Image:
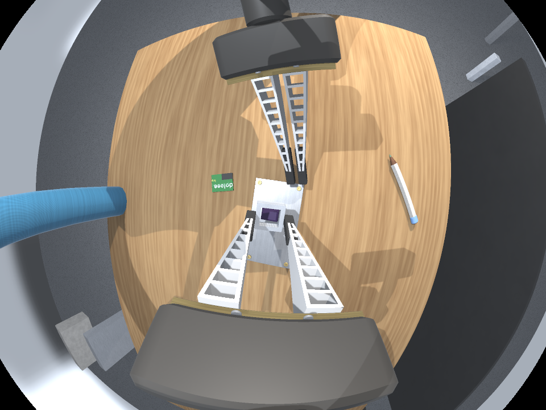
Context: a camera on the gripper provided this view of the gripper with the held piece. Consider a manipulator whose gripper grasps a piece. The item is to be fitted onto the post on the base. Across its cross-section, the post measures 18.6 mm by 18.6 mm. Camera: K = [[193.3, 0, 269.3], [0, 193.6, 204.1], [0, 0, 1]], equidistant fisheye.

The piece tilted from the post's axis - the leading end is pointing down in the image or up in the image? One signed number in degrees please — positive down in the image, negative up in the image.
-14.8
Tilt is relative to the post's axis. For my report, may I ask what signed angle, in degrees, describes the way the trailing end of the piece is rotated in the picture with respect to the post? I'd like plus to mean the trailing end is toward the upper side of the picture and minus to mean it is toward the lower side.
-14.8°
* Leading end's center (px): (269, 214)
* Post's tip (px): (269, 212)
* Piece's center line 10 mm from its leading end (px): (269, 217)
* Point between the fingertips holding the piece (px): (269, 216)
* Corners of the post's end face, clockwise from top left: (264, 204), (277, 206), (275, 220), (262, 218)
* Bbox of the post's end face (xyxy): [262, 204, 277, 220]
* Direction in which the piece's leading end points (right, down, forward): [-0.01, -0.32, 0.95]
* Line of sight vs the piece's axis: 21.4 deg
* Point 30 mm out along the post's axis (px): (264, 215)
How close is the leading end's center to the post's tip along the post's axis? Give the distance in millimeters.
Can't tell exactly when looking along the axis: probably 0 to 15 mm. A look from the side would help.
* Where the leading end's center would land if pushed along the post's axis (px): (270, 213)
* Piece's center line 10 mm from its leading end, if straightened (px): (267, 215)
